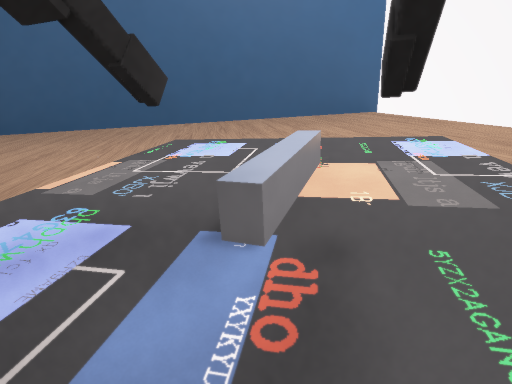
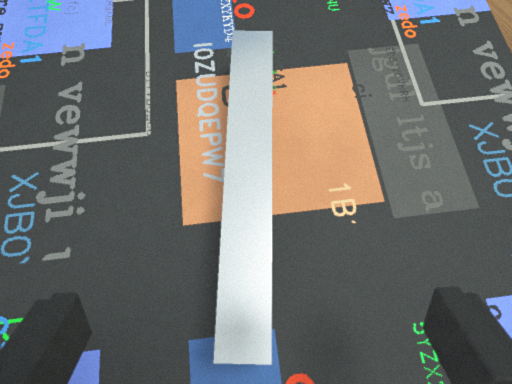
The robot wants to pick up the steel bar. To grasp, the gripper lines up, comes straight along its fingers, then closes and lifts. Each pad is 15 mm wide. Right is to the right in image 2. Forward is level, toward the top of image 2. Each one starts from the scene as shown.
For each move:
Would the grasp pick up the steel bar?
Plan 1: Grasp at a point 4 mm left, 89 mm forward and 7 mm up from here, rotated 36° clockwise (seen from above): No
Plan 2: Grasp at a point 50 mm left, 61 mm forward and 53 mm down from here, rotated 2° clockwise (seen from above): No
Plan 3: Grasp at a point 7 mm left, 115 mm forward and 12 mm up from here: No
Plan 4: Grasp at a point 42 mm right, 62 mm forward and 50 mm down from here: No
